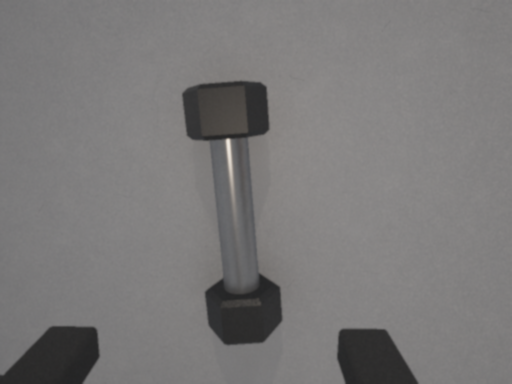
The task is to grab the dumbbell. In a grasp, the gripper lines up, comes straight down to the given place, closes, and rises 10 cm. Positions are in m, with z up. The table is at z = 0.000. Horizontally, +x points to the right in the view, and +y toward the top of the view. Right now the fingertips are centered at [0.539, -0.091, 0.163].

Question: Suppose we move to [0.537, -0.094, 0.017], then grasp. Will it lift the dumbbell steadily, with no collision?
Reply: Yes.
